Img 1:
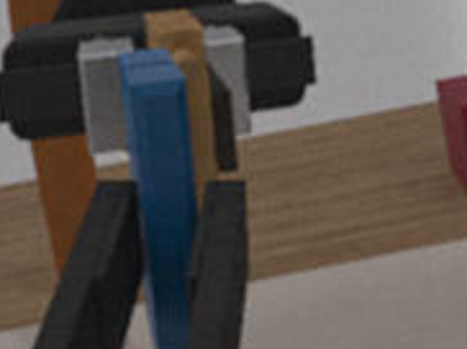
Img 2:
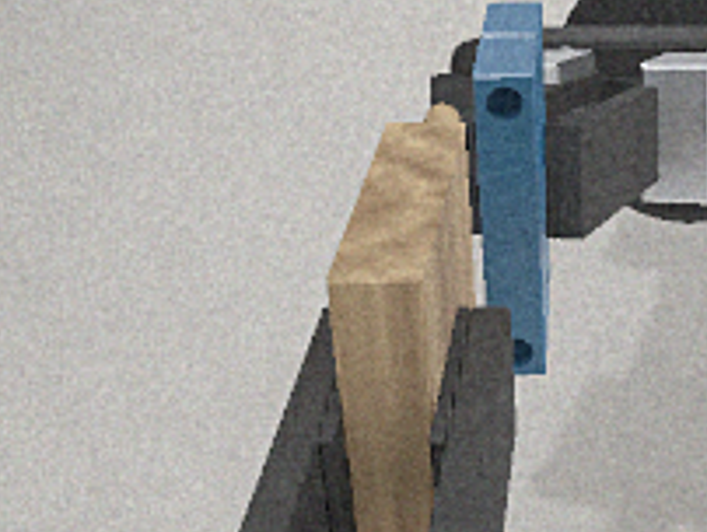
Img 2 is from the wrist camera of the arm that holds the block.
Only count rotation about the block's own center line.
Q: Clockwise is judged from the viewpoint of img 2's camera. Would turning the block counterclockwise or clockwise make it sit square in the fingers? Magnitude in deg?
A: 0°
